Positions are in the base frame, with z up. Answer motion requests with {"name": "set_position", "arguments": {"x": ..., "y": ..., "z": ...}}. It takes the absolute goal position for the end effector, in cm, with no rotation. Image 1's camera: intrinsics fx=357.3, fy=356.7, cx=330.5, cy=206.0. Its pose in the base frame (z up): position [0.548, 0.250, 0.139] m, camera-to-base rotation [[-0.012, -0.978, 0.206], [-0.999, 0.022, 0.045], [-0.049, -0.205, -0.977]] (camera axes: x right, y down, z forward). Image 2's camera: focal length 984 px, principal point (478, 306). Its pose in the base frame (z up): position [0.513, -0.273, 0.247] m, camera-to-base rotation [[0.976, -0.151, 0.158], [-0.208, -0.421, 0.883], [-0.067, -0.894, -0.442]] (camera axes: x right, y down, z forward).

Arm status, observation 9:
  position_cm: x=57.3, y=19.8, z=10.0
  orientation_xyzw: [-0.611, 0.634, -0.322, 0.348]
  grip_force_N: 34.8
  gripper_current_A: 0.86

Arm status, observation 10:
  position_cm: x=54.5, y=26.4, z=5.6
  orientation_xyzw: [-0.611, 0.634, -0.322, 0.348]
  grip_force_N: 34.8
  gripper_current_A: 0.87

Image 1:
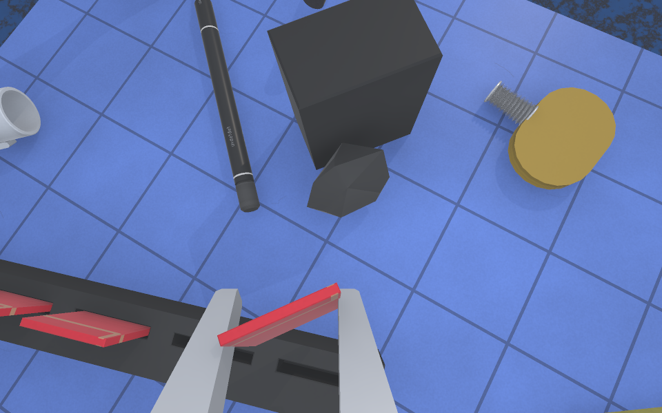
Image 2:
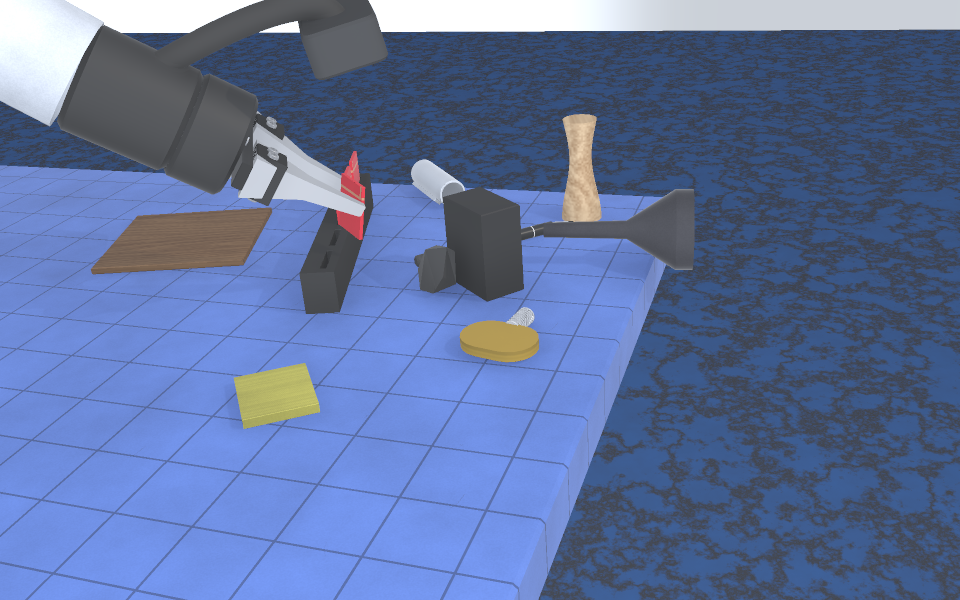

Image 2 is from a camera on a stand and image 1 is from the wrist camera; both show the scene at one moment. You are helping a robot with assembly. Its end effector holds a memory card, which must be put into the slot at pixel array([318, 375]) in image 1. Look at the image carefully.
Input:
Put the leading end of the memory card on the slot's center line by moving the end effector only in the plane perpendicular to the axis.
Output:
{"name": "set_position", "arguments": {"x": 52.9, "y": 25.9, "z": 5.6}}
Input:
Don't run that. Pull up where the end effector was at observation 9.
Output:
x=57.3, y=19.8, z=10.0
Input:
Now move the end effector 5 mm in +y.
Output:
{"name": "set_position", "arguments": {"x": 54.5, "y": 26.9, "z": 5.6}}
